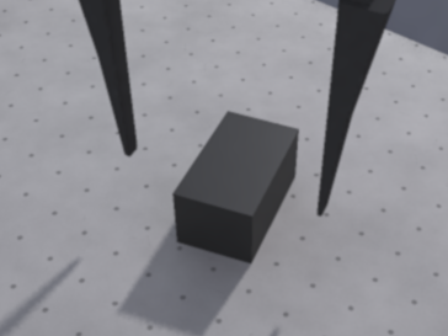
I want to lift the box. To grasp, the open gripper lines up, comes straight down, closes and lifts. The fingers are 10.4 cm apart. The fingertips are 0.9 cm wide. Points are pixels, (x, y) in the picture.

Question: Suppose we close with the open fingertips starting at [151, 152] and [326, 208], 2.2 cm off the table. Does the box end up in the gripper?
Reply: Yes
